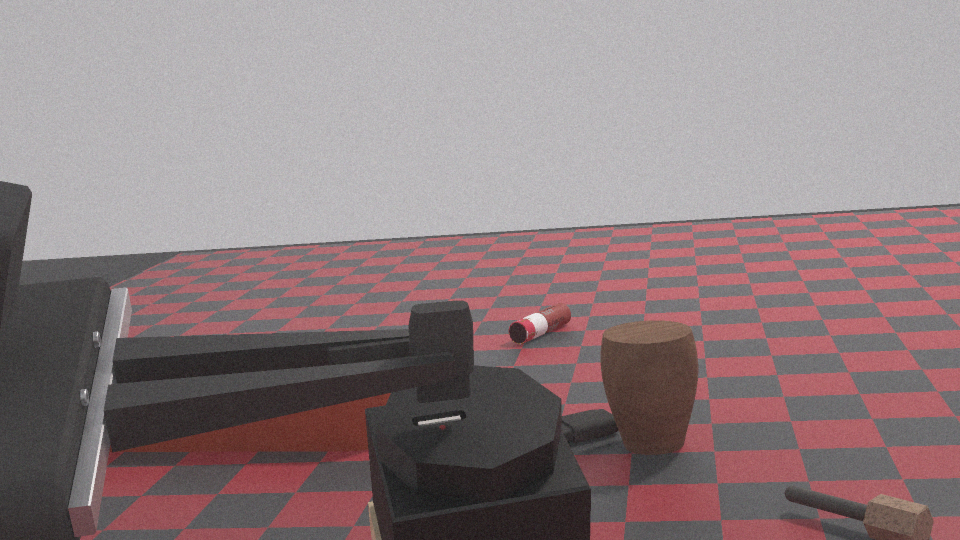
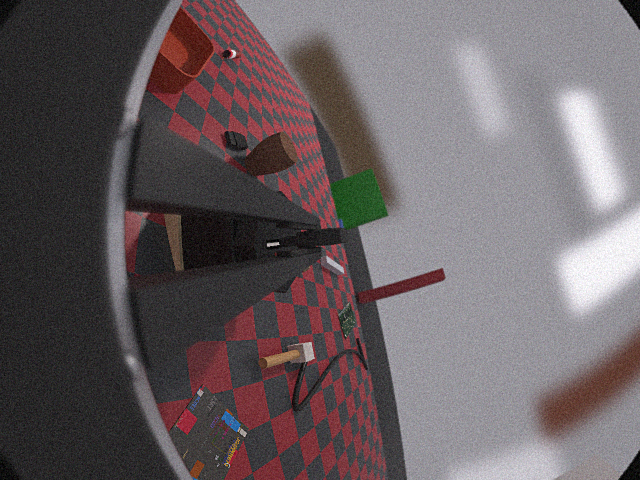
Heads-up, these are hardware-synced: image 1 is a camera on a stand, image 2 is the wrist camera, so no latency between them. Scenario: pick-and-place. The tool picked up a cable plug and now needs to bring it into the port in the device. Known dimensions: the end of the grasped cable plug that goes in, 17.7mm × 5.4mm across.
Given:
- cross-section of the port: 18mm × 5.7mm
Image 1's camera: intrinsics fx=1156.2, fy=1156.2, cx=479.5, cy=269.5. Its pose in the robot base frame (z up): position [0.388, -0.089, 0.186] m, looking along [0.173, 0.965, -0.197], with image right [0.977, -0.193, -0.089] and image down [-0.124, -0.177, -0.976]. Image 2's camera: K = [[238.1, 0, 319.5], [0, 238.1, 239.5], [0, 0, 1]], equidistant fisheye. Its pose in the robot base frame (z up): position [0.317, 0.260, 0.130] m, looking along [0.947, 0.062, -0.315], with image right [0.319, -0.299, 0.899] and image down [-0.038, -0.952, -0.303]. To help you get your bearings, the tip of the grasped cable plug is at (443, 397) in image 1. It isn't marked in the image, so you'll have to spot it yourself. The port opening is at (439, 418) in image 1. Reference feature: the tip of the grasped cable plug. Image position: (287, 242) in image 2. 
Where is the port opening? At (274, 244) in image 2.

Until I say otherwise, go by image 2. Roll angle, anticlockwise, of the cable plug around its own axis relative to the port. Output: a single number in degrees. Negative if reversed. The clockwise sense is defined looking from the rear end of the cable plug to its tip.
-2

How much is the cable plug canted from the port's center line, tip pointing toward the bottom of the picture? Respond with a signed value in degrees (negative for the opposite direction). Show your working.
Tip at (287, 242)
30 mm back along its center line: (339, 235)
If it were straight, that would be at (339, 240)
The difference has a component of 5.0 px toward the top of the picture
At about 1.92 px/mm, that's 5.0 / 1.92 = 2.6 mm
Its rear end leans asin(2.6 / 30) = 5° that way, so its tip points toward the bottom of the picture
Answer: +5

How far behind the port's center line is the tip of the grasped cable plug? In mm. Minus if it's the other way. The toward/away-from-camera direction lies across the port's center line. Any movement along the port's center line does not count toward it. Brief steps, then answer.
Image 2: tip at (287, 242), port at (274, 244)
Image 1: tip at (443, 397), port at (439, 418)
Let g be the gap along the axis, d the offset away from image 2's camera, and s the offset downward in image 2
s ≈ -1.1 mm
In image 2 it looks 7.3 mm out along the axis: 0.87 g + 0.49 d = 7.3
In image 1 it looks 1.8 mm across the axis (right is positive): 0.99 d + 0.11 s = 1.8
Solving: g = 7.3 mm, d = 1.9 mm
Answer: +1.9
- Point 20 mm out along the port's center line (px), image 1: (436, 366)
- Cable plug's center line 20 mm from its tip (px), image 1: (441, 342)
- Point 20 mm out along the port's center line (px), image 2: (307, 243)
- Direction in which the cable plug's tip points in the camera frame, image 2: [-0.95, 0.11, 0.29]
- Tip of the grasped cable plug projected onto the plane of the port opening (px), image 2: (276, 242)
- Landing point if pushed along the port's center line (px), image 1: (444, 415)

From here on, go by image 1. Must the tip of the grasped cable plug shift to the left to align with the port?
Yes

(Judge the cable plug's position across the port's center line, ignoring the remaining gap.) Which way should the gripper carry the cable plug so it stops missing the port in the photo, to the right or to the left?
It should carry it to the left.
